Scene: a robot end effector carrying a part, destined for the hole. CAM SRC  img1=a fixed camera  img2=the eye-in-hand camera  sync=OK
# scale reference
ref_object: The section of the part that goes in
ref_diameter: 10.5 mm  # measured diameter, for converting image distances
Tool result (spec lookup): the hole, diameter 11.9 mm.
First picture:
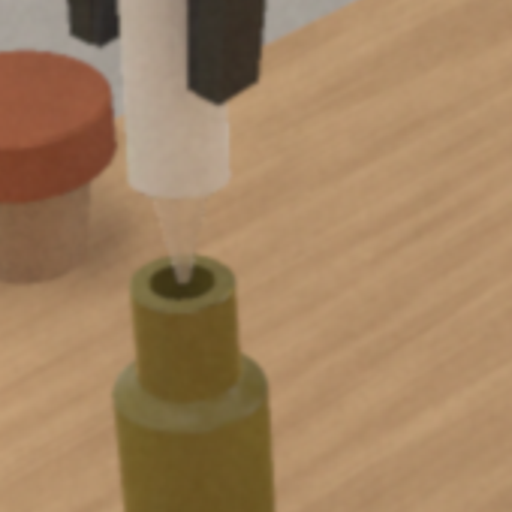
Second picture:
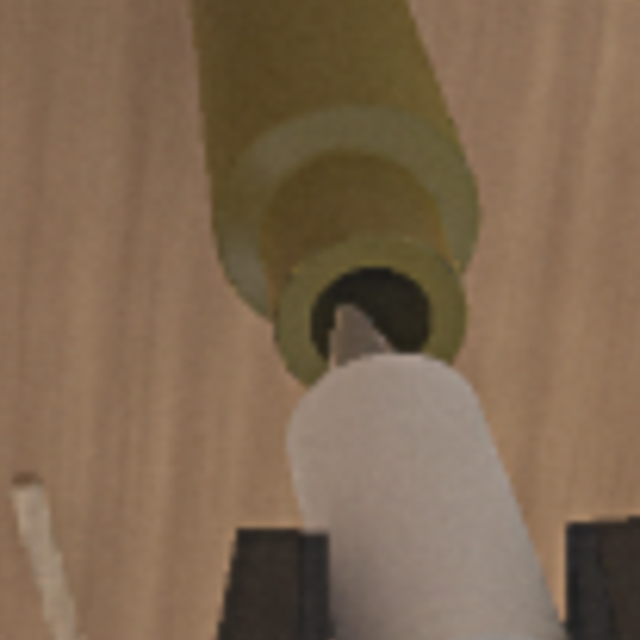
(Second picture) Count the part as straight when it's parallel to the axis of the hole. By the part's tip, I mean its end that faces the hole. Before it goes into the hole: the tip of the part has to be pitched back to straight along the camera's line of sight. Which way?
Away from the lens

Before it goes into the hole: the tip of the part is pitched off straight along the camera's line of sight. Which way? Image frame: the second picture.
Toward the lens

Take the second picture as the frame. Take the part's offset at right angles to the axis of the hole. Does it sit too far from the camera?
No.

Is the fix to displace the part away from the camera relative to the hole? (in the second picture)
Yes

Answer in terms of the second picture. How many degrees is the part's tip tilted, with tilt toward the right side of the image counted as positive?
-3°

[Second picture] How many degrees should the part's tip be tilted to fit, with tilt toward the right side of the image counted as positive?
3°
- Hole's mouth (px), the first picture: (182, 281)
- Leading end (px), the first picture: (183, 280)
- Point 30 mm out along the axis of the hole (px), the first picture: (170, 132)
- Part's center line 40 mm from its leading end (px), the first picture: (174, 62)
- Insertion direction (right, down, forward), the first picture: [0.00, 0.81, 0.59]
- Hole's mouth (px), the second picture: (371, 322)
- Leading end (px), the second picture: (346, 313)
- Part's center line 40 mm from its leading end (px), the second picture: (432, 587)
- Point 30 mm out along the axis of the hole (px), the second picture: (410, 483)
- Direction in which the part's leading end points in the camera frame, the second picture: [-0.18, -0.40, 0.90]
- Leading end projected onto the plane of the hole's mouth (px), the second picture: (344, 301)
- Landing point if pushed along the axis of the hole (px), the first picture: (184, 292)

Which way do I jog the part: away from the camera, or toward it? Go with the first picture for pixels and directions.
away
